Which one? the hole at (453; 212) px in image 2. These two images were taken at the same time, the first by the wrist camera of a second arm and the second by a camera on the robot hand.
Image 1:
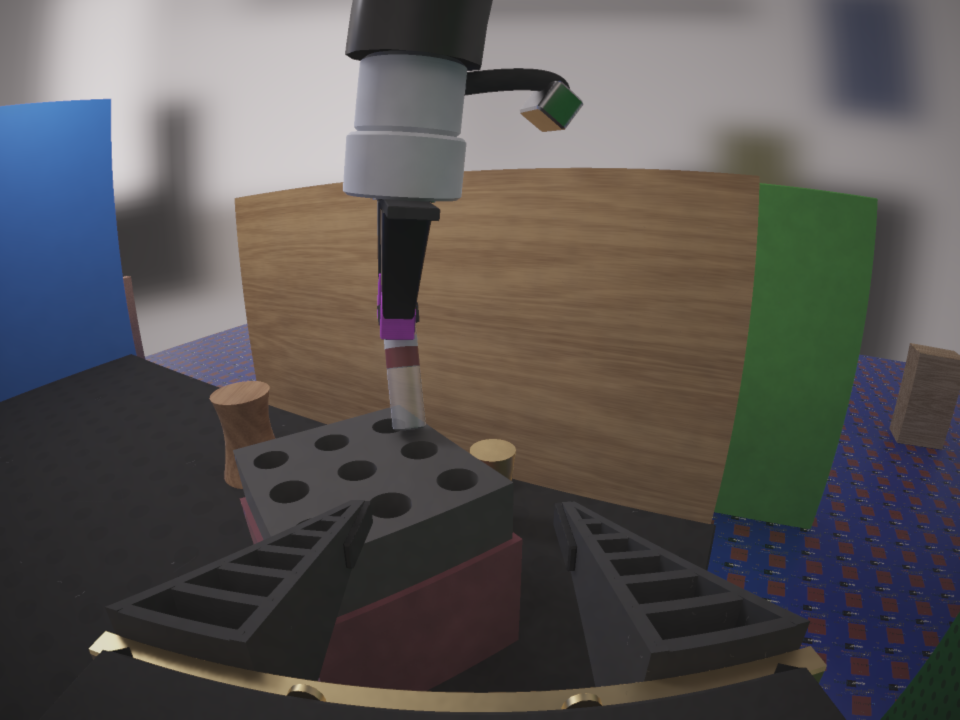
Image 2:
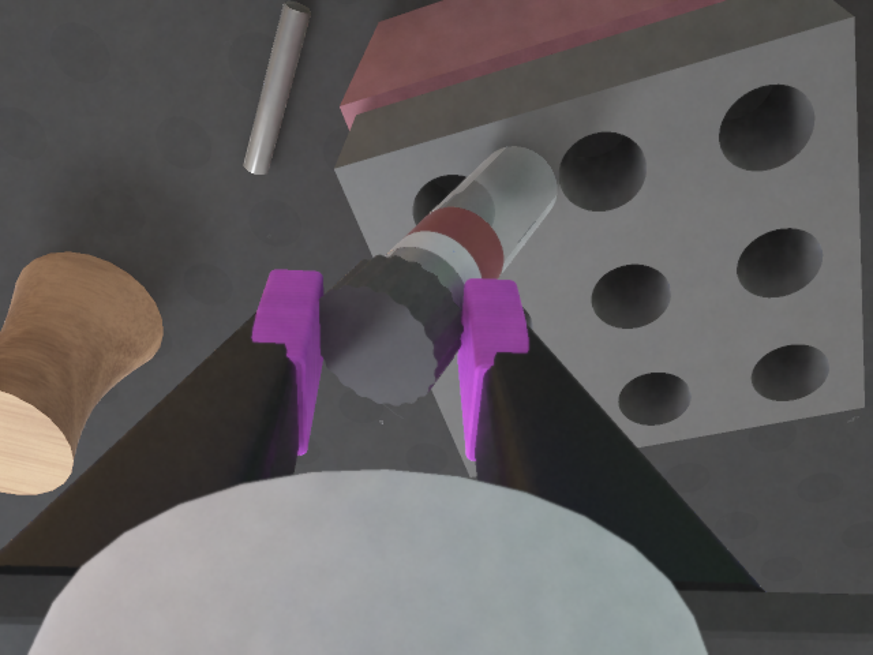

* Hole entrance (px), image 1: (388, 425)
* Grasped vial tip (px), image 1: (409, 428)
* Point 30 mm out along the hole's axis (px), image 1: (384, 382)
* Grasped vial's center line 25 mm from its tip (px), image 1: (405, 387)
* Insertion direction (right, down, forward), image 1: [0.02, 0.95, 0.32]
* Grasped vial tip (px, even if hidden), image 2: (519, 184)
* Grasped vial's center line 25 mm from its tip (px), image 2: (481, 226)
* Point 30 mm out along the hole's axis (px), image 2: (446, 273)
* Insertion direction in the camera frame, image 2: [0.07, -0.59, 0.80]
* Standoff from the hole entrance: 4.3 mm
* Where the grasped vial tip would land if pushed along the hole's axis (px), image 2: (519, 176)
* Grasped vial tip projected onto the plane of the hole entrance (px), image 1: (410, 434)

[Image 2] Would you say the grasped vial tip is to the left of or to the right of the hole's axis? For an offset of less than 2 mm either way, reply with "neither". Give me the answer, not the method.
Right

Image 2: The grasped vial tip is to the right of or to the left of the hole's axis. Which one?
Right

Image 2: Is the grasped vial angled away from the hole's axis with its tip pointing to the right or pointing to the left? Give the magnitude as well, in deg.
20.9° right

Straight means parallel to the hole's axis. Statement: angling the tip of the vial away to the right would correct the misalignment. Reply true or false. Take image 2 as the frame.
false

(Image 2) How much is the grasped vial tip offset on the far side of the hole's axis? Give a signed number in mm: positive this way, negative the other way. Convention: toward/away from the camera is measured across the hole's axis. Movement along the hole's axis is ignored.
-11.0

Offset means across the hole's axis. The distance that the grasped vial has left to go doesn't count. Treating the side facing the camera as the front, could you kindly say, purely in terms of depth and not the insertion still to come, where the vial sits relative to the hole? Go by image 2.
In front of it

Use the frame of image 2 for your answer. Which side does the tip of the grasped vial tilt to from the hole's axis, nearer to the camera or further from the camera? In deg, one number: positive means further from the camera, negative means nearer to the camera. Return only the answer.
1.4
